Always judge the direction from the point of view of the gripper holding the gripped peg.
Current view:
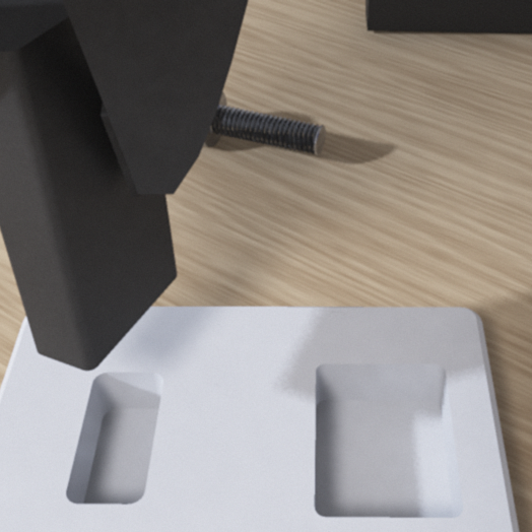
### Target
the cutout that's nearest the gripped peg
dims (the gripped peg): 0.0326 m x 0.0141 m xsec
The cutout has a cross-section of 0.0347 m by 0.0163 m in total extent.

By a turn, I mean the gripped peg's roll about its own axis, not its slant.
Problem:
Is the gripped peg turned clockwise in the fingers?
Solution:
Yes

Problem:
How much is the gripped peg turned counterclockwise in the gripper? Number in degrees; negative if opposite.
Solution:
-24.3

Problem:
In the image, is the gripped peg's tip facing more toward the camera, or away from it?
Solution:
Away
